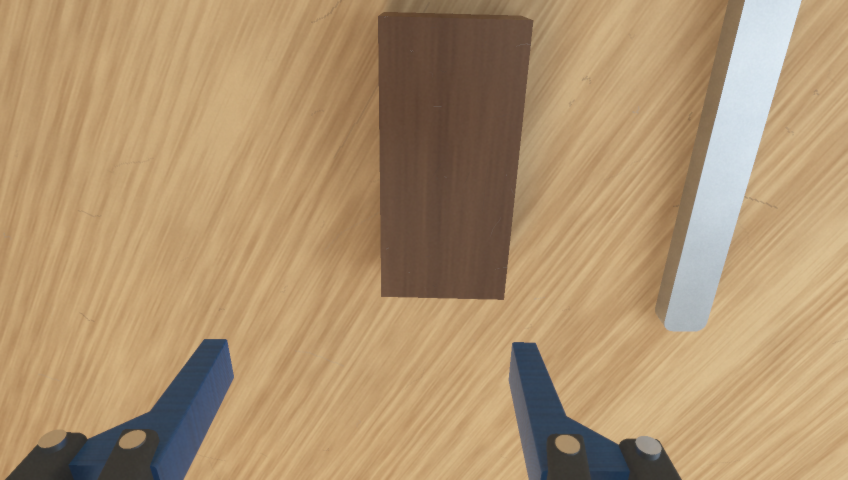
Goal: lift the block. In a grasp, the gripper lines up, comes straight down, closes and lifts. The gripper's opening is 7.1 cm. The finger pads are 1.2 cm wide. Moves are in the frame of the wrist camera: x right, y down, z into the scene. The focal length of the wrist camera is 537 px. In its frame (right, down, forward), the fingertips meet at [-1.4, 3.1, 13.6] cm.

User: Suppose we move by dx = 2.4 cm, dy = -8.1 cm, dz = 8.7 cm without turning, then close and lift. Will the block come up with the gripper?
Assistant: Yes.

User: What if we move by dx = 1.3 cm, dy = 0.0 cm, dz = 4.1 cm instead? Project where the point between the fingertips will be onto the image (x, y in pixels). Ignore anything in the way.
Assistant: [422, 333]

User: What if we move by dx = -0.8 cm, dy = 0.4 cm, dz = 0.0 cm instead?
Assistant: [339, 374]
